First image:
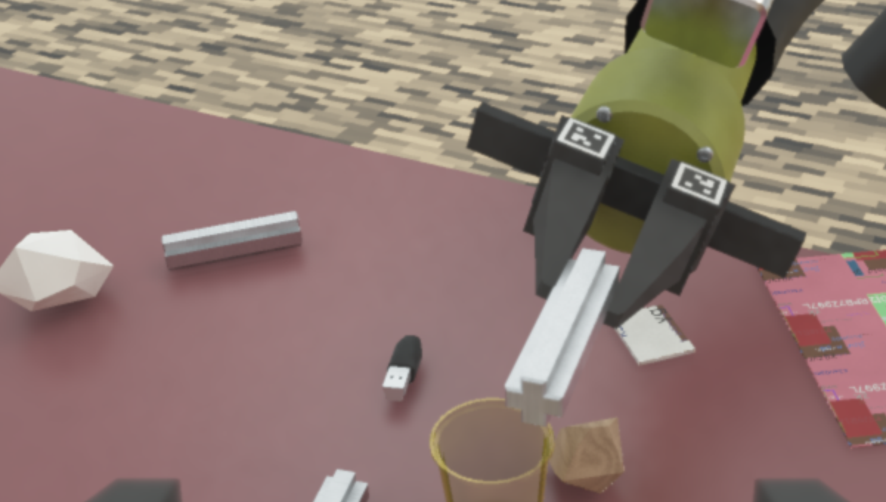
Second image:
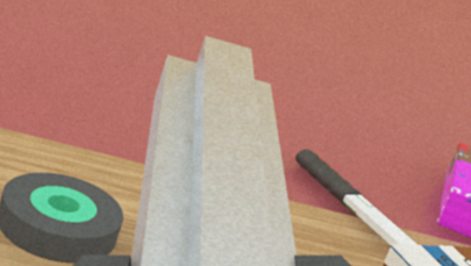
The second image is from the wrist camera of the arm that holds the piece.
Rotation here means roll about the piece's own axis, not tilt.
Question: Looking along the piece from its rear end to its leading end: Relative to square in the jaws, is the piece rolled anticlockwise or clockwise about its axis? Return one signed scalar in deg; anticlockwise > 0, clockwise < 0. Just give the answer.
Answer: -17

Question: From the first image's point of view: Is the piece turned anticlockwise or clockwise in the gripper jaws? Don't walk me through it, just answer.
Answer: anticlockwise
